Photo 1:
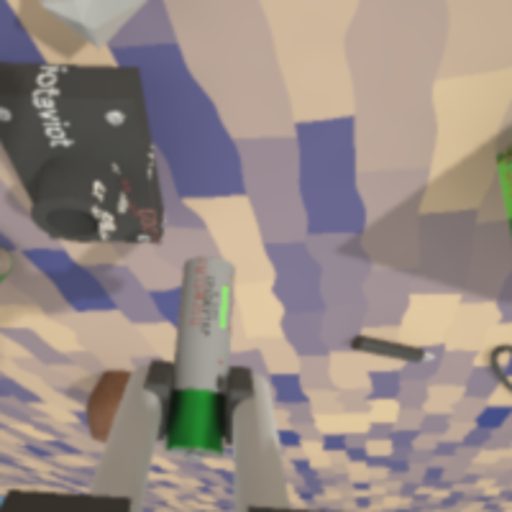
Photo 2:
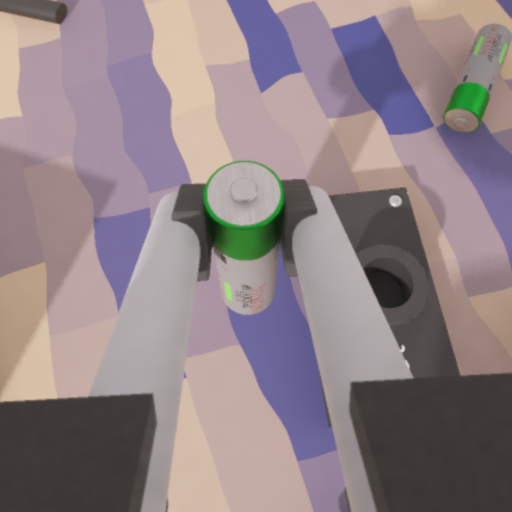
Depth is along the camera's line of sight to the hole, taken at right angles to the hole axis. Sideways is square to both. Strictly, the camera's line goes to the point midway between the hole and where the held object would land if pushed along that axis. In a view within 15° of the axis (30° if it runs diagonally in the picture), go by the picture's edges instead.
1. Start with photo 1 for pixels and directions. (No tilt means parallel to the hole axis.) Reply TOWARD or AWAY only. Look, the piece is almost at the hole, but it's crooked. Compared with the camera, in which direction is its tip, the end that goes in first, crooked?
TOWARD

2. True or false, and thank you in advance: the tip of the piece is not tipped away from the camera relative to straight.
True

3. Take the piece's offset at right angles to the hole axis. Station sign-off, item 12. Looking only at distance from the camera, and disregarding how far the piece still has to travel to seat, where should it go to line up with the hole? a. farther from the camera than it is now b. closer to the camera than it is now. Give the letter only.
a

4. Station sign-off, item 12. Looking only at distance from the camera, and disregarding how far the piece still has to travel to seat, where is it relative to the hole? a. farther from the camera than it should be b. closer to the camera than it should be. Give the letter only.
b

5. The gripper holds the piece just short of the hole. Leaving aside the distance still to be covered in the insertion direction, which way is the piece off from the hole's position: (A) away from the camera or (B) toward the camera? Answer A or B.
B

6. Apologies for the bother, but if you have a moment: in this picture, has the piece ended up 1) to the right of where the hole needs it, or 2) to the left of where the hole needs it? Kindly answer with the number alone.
1
